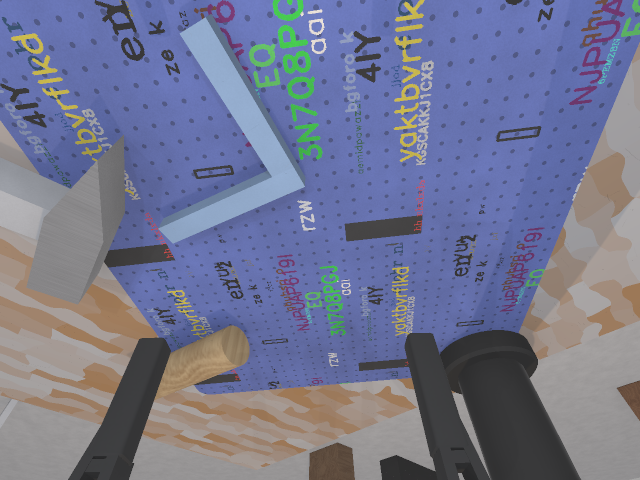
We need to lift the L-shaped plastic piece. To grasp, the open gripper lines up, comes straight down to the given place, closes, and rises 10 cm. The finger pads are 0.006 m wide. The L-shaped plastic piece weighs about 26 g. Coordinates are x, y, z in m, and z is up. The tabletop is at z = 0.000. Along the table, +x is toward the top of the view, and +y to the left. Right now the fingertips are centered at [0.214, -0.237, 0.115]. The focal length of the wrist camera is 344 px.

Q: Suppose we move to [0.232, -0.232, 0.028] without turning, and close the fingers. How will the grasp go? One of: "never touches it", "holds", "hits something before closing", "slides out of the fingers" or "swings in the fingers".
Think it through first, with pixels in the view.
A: Open fingertips: [201, 179] and [365, 178]
Their height above the table: 0.028 m
Way in: clear.
Between the pads: nothing. They close 0.017 m short of it.
Answer: never touches it

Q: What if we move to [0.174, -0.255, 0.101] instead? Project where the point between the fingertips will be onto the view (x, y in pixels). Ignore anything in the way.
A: [332, 364]

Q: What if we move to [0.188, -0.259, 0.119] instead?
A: [343, 387]

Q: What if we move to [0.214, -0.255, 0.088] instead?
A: [333, 286]

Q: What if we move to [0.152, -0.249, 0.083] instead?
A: [318, 357]
